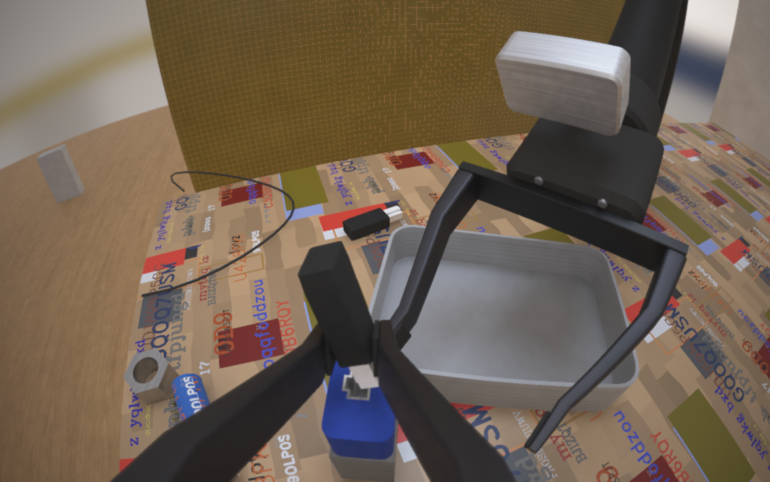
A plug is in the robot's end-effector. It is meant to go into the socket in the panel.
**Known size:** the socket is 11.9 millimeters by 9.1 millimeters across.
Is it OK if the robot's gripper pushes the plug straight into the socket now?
Not yet. Tilt the plug's back end 12° right and 16° to the near side, pivoting on its leading end. Roll it 4° clockwise, as seen from its back end. Move the plug 4.7 mm left and 2.5 mm to the far side. Then slide it straight in.
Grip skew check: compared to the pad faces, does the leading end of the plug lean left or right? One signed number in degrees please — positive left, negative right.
-15
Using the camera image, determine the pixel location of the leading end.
(371, 376)
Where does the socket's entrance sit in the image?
(359, 384)
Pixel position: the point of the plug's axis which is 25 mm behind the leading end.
(349, 327)
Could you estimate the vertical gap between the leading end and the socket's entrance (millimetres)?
9.6
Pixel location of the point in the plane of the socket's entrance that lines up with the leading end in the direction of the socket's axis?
(372, 387)
